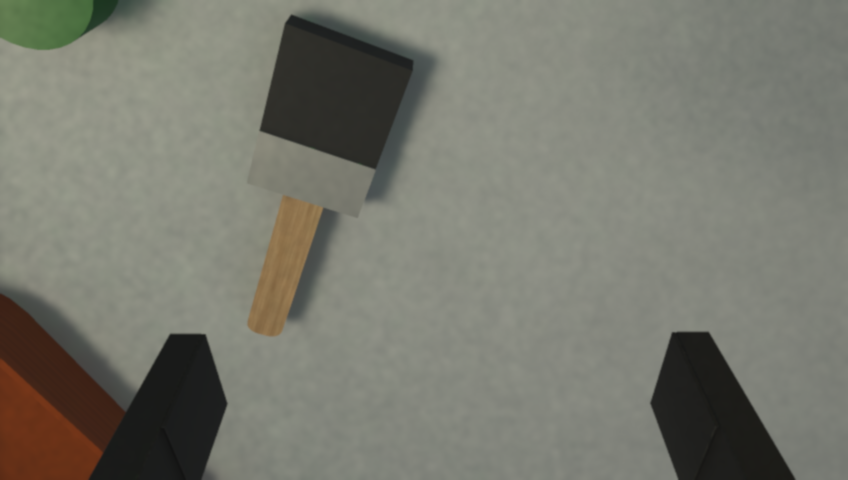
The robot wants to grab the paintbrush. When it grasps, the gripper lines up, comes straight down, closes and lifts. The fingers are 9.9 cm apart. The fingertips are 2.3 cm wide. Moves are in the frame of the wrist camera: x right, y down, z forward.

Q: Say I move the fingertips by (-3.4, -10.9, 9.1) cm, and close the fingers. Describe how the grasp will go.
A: It slips out as the fingers close.

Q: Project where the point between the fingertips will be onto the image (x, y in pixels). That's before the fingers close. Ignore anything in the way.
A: (340, 28)

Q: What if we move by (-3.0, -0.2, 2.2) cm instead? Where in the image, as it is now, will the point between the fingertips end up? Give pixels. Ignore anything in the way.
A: (319, 342)

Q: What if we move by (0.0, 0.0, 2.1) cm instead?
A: (435, 351)

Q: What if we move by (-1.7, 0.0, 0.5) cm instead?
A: (363, 364)

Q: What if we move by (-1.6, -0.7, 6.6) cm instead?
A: (384, 306)

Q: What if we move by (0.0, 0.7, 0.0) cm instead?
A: (437, 400)

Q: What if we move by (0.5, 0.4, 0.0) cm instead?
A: (459, 387)

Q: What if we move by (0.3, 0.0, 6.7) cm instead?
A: (441, 326)
